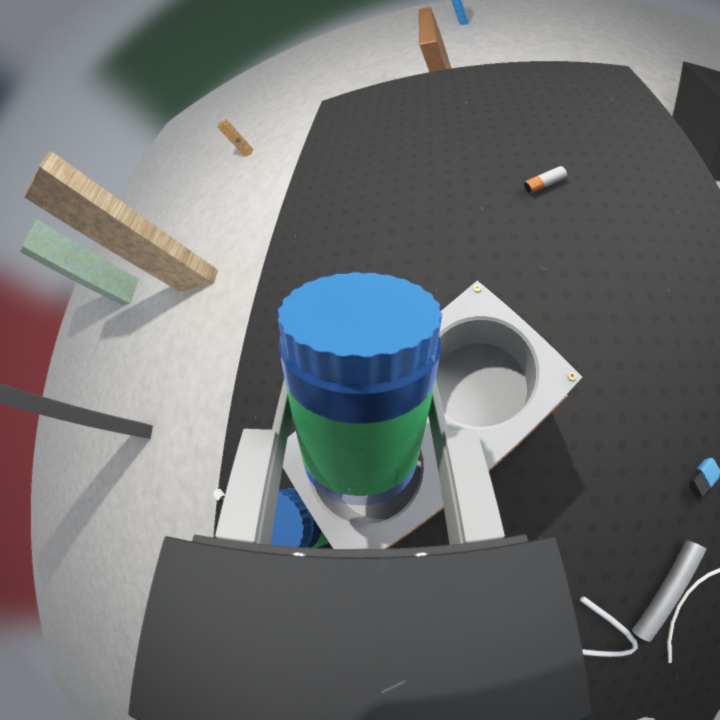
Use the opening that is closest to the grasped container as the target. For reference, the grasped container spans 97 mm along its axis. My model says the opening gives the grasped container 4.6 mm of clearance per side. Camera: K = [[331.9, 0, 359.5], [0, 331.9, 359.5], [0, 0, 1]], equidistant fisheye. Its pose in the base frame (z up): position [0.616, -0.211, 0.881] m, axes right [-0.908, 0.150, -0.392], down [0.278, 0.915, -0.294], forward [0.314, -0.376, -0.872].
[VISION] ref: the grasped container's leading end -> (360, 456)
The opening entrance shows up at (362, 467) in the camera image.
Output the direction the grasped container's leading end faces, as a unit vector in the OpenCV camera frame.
[0.00, 0.78, 0.63]
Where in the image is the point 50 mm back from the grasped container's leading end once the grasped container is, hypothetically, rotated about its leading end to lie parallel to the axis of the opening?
(324, 445)
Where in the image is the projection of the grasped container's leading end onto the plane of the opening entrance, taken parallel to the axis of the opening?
(371, 459)
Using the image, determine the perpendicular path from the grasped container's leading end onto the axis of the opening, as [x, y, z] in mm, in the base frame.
[6.2, 3.9, 0.8]
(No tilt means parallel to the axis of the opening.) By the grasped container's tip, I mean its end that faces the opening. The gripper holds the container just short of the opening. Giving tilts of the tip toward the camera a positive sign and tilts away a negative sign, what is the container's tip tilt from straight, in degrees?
-9.3°
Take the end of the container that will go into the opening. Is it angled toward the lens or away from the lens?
Away from the lens
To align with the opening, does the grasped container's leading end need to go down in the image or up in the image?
down
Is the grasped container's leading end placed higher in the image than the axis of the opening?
yes
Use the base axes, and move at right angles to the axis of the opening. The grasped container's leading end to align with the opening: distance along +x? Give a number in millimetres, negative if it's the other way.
6.2
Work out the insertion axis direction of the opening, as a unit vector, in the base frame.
[0.09, 0.05, -0.99]
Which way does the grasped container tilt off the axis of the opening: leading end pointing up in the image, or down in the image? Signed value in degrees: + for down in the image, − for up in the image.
32.2
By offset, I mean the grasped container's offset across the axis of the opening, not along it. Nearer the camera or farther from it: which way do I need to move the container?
Farther from it.
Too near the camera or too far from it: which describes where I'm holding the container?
Too near the camera.
